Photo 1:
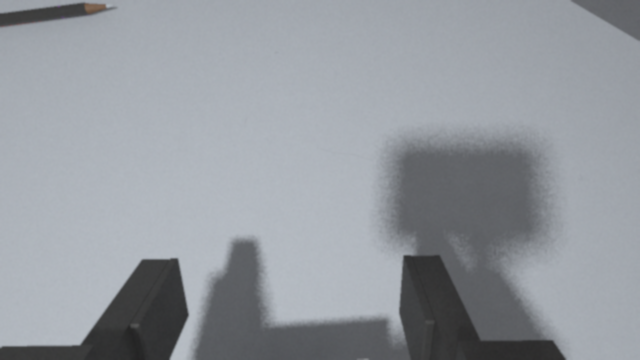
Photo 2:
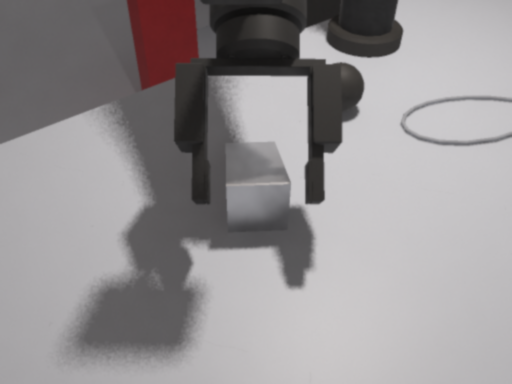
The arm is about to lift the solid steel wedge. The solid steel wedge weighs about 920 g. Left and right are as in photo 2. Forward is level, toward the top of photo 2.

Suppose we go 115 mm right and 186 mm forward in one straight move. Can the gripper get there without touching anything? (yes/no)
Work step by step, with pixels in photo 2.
Path of the gripper's tip: [257, 202] to [381, 64]
Height above the table: 49 mm to 49 mm
After 19 mm, a finger hits the solid steel wedge at [226, 181].
Answer: no
